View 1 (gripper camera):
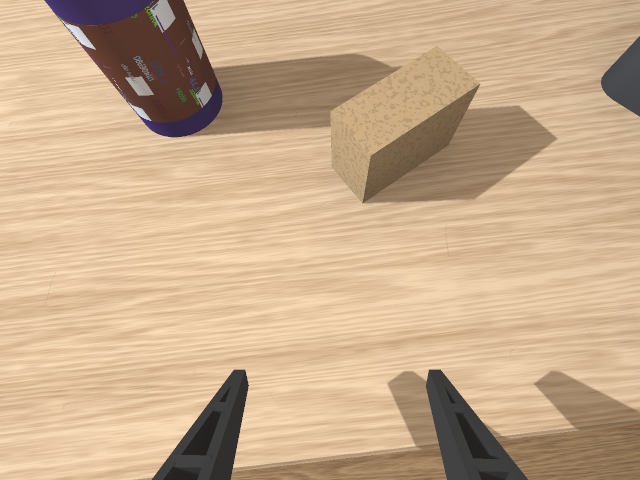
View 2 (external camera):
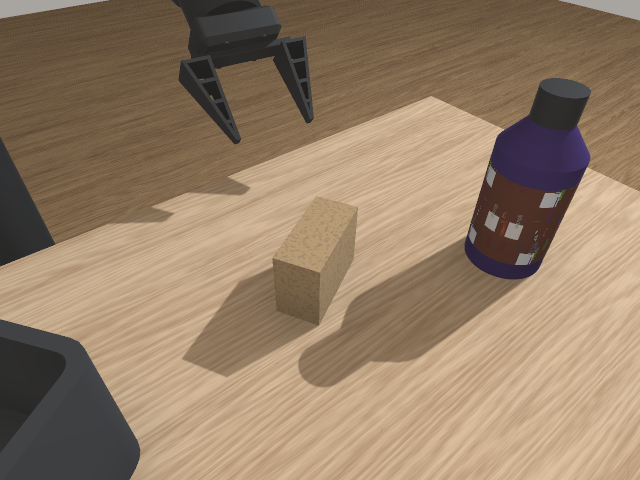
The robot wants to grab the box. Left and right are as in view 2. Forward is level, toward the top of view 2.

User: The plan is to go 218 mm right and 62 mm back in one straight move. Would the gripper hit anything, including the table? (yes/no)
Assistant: yes
